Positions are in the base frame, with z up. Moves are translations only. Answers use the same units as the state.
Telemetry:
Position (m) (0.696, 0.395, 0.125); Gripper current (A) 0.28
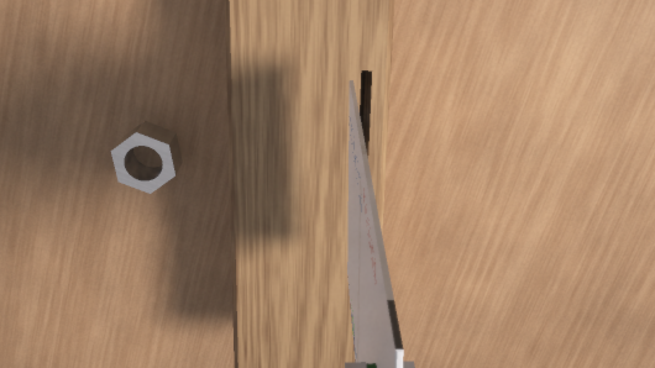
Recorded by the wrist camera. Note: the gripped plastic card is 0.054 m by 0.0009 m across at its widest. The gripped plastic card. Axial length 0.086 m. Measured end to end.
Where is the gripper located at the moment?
(0.696, 0.395, 0.125)
